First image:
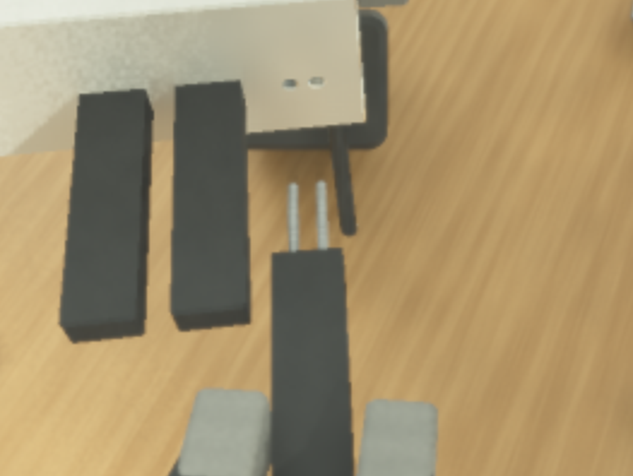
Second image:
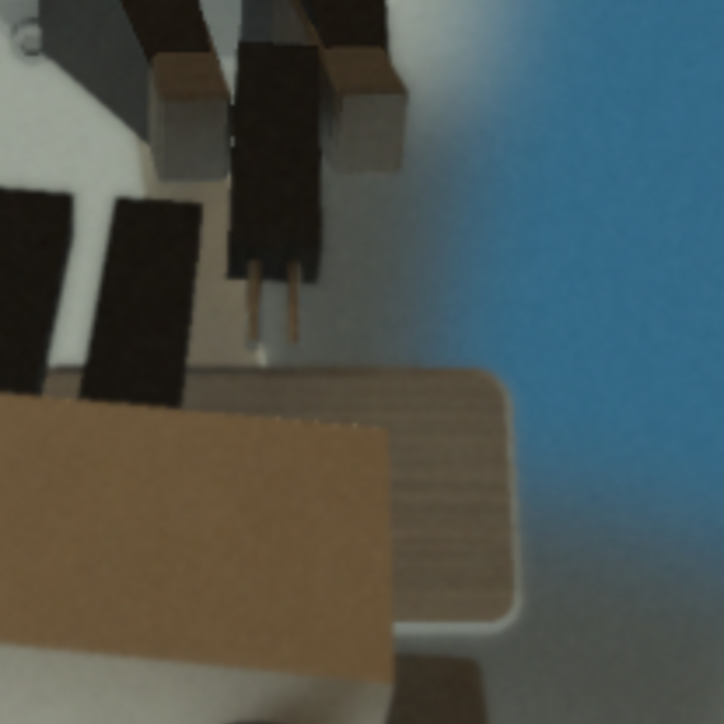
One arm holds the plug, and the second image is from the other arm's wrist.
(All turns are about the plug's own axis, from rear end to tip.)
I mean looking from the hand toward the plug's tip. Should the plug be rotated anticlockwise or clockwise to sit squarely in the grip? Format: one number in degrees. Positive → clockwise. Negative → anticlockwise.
0
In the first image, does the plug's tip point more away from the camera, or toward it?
away
